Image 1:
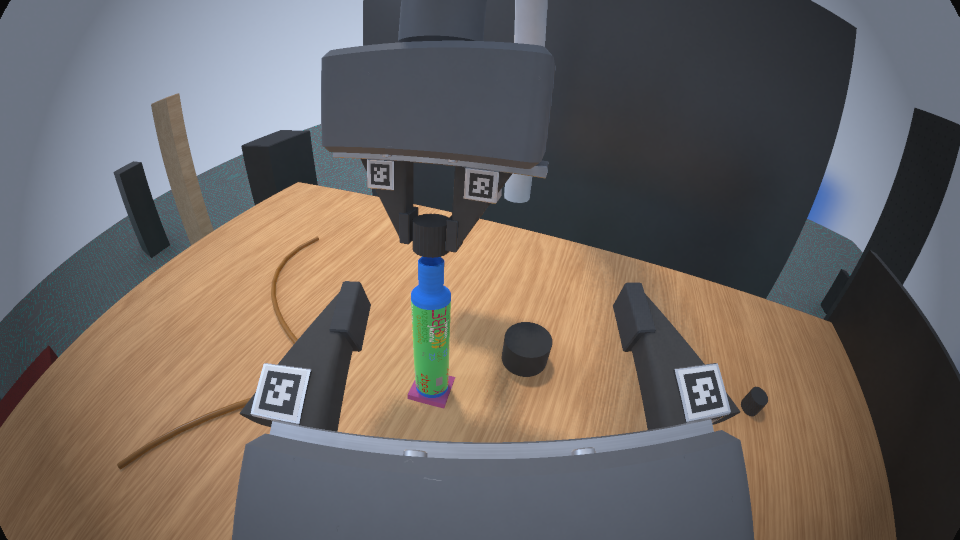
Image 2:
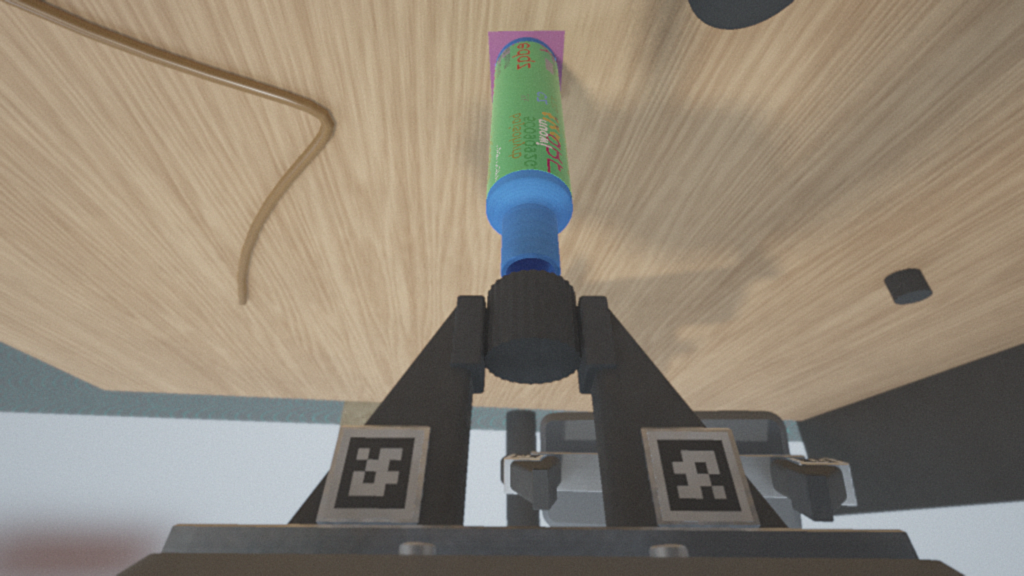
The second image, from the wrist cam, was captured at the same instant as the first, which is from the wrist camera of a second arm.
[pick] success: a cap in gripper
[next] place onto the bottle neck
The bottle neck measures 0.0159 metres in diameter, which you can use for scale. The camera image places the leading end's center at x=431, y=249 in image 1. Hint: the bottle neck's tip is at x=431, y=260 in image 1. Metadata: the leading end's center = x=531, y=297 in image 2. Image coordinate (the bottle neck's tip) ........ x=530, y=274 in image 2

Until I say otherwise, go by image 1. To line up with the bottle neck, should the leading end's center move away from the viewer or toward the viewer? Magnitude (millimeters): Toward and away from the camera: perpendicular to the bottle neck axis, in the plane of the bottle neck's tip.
0.0 mm

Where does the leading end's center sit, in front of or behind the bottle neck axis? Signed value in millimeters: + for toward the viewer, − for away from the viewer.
0.0

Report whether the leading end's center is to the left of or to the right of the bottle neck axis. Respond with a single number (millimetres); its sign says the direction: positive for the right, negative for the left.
0.0

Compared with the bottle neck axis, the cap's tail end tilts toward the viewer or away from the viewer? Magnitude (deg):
0 deg
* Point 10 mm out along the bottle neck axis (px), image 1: x=431, y=245
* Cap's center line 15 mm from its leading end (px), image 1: x=431, y=225
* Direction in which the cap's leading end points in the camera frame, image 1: [-0.08, 0.87, 0.49]
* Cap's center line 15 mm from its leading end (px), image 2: x=532, y=350
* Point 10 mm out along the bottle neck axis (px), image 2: x=531, y=305
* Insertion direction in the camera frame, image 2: [0.01, -0.78, 0.62]
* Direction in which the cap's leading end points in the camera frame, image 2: [0.01, -0.78, 0.62]
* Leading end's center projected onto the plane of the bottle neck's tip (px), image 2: x=530, y=274
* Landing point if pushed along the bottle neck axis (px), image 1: x=431, y=260
